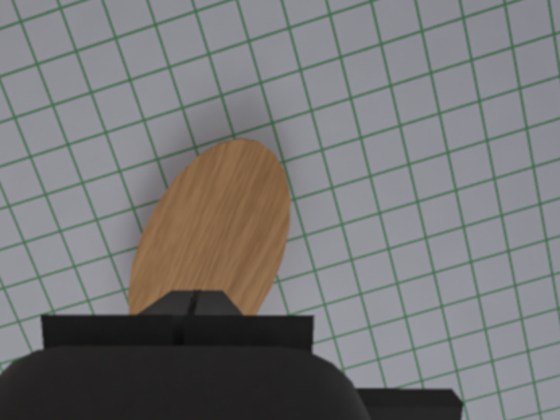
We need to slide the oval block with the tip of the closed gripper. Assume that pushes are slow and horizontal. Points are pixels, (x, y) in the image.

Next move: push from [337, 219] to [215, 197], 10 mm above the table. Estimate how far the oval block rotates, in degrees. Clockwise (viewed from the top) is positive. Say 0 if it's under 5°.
-29
